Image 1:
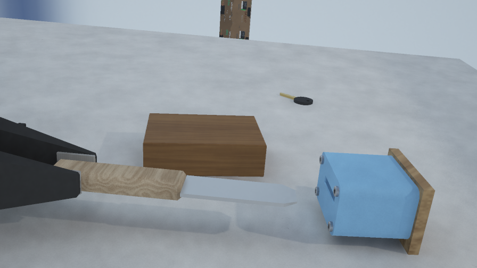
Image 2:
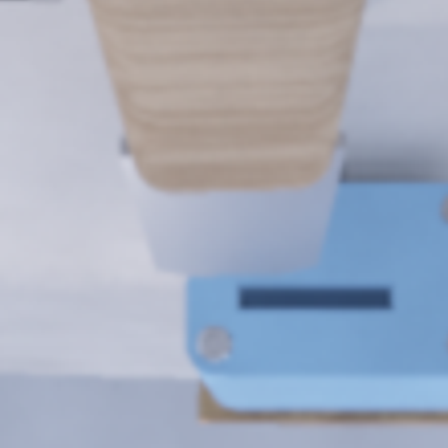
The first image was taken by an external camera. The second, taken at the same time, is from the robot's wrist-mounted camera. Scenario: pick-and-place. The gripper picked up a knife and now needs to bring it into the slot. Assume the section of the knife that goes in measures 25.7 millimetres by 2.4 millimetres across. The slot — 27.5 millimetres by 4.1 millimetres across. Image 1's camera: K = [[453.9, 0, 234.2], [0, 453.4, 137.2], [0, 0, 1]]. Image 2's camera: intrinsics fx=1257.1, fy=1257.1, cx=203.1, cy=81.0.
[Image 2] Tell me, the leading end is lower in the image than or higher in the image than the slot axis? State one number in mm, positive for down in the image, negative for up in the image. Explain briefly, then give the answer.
Leading end at (236, 271), slot at (315, 297)
Gap along the axis ≈ 22.9 mm
Pushed straight in, it lands at (246, 300)
Its miss has a component of 1.7 px down in the image
Scale that way ≈ 5.48 px/mm
Offset = 1.7 / 5.48 = 0.3 mm
Answer: 0.3
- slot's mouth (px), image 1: (329, 189)
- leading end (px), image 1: (296, 196)
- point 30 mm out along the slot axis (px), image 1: (282, 186)
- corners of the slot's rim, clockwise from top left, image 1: (325, 176), (334, 197), (333, 203), (324, 182)
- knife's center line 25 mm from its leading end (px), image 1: (254, 192)
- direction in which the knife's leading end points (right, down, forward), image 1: [1.00, 0.09, -0.02]
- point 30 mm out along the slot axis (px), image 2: (311, 257)
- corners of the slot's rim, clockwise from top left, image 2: (239, 286), (391, 285), (392, 308), (239, 308)
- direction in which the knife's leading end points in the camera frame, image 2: [0.03, 0.36, 0.93]
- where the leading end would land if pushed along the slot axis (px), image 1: (333, 198)
